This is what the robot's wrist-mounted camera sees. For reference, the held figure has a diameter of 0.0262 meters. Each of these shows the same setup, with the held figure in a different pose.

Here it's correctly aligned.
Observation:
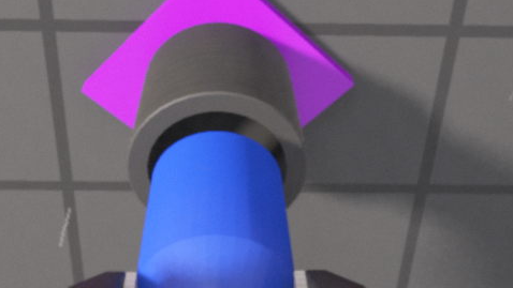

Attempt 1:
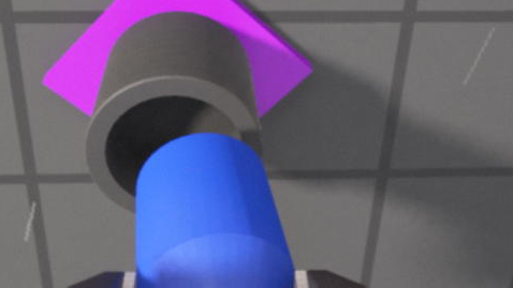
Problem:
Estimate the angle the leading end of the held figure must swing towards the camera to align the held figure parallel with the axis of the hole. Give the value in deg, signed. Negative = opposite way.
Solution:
1
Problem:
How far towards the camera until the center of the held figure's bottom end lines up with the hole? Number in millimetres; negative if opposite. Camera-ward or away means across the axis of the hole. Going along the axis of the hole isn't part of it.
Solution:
2.2
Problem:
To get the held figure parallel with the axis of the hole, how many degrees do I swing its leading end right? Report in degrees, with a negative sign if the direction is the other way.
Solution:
5

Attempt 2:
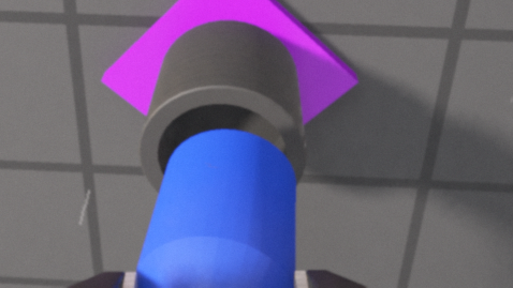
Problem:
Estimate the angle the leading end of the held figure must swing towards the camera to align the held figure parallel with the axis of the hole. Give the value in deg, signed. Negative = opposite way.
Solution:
-1
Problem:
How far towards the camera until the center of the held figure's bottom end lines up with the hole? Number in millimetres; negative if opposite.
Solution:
-4.9
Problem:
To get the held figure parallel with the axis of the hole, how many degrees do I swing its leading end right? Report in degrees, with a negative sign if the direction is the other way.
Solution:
-3

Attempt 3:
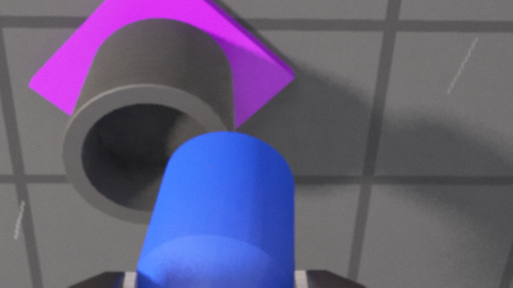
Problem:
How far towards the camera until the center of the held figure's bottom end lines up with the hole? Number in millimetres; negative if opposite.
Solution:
-2.1
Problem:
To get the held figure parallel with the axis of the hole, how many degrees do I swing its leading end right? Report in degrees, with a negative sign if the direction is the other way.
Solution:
-7

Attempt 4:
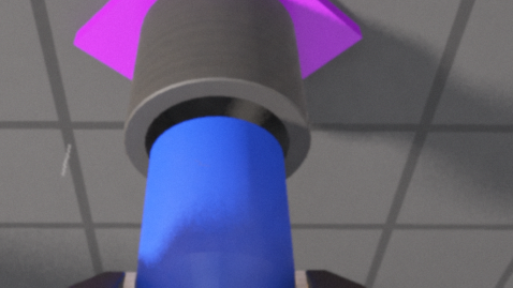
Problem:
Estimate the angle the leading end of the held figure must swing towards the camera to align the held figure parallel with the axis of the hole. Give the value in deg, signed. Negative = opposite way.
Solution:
0
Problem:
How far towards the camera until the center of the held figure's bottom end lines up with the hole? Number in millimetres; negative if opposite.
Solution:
0.1
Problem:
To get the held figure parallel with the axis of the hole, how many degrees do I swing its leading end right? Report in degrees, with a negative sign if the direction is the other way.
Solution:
0
